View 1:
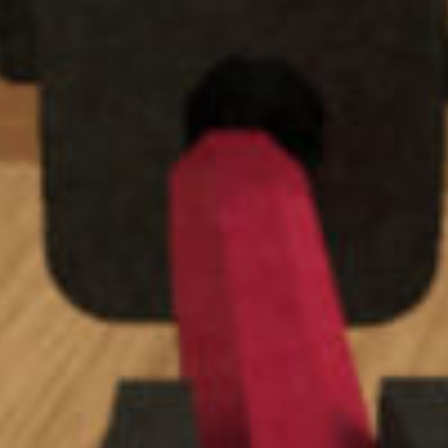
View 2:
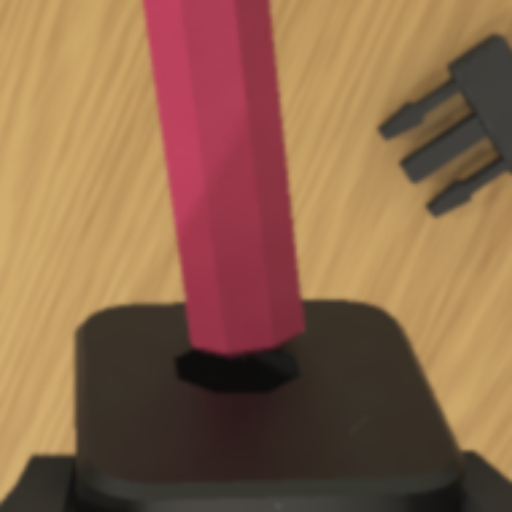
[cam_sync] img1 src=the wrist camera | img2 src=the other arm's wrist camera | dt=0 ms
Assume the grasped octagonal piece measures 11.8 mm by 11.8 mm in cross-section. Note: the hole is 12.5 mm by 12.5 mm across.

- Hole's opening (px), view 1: (253, 128)
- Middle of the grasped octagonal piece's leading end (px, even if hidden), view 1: (235, 195)
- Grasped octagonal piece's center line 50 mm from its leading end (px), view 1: (265, 377)
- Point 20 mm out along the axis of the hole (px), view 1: (232, 179)
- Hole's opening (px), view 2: (236, 366)
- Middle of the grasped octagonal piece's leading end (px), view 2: (247, 335)
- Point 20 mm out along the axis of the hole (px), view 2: (241, 176)
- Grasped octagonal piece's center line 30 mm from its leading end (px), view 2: (211, 49)
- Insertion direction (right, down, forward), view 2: [0.00, 0.87, 0.48]
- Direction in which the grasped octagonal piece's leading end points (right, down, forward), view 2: [0.14, 0.88, 0.46]
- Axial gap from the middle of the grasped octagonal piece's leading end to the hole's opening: 0.9 mm
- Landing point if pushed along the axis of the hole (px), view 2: (246, 343)
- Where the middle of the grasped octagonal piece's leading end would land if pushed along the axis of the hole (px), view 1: (236, 193)
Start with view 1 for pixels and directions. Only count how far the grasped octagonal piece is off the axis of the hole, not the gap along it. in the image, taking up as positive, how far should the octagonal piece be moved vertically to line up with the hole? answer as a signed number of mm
+5.9 mm
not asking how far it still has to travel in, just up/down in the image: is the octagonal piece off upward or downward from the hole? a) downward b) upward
a
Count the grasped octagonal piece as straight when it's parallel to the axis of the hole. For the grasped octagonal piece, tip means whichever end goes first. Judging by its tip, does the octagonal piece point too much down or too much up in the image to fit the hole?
up
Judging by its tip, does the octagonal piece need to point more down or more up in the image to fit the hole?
down
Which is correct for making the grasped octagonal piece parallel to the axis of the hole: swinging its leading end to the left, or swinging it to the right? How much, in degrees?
Right, 8°
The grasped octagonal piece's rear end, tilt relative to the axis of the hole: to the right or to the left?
Right
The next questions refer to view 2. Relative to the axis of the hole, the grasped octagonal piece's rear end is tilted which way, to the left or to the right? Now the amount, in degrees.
Left, 8°
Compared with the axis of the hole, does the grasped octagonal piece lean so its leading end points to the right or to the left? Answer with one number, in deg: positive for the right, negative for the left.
8
